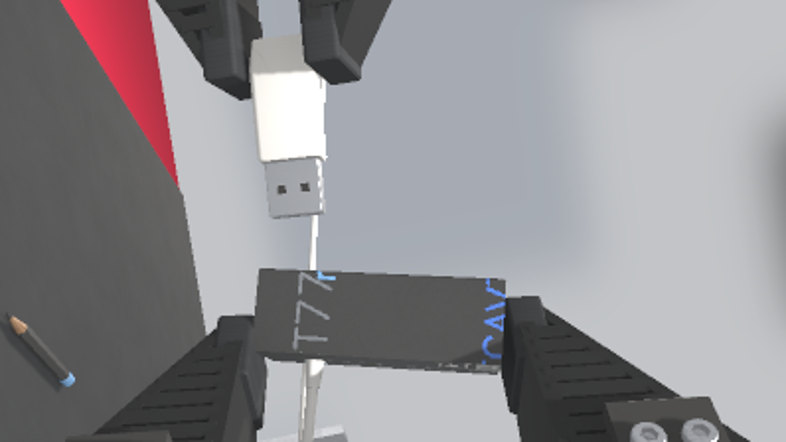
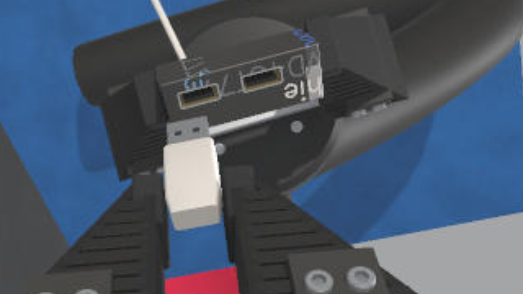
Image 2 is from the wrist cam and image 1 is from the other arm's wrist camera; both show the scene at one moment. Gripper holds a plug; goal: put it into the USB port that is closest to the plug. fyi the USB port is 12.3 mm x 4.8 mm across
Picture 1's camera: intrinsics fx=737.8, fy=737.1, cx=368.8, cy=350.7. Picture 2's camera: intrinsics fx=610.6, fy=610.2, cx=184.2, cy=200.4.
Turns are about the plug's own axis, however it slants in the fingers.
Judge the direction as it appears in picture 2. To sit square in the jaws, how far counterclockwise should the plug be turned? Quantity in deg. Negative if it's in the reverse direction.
-8.1
